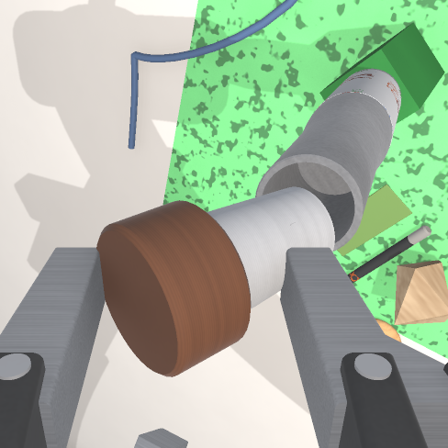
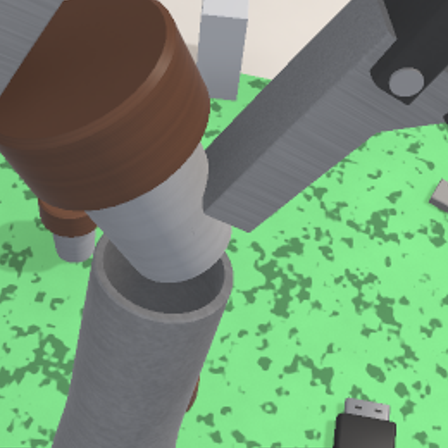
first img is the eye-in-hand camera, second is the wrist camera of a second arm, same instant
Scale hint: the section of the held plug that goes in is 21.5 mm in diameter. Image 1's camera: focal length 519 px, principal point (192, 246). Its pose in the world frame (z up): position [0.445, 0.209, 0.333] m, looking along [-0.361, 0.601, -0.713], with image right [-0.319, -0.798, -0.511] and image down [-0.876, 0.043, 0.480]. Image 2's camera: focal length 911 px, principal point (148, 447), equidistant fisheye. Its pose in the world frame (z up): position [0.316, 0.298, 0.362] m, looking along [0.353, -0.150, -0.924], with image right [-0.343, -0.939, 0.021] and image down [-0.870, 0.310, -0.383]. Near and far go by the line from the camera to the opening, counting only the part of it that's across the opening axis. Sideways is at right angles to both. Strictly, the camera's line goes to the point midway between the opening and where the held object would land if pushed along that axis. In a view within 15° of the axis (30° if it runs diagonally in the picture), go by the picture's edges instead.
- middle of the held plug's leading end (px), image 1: (301, 227)
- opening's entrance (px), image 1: (306, 207)
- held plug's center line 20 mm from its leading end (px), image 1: (233, 258)
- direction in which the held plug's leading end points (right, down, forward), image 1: [0.80, -0.33, 0.50]
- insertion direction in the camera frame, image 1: [0.38, -0.40, 0.83]
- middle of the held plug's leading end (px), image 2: (179, 236)
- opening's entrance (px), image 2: (164, 265)
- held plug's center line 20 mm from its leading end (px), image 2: (135, 164)
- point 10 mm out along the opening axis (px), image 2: (175, 227)
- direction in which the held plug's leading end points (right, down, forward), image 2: [0.36, 0.37, 0.86]
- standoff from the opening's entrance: 9.2 mm
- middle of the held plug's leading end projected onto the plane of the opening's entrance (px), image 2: (169, 270)
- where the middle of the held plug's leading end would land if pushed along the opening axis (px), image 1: (309, 213)

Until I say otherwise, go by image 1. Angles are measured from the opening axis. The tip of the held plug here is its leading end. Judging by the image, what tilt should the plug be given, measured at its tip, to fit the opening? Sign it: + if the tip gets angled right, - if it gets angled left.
-27°

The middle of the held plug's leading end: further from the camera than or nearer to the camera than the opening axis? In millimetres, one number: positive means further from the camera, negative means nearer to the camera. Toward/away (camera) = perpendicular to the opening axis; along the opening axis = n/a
0.9

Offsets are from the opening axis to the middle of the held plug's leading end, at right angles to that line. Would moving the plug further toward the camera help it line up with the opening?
Yes

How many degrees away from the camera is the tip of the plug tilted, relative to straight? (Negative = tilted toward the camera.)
-18°

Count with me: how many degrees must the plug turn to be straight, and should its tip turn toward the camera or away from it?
18 degrees, away from the camera.

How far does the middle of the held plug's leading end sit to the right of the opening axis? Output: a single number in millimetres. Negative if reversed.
1.3
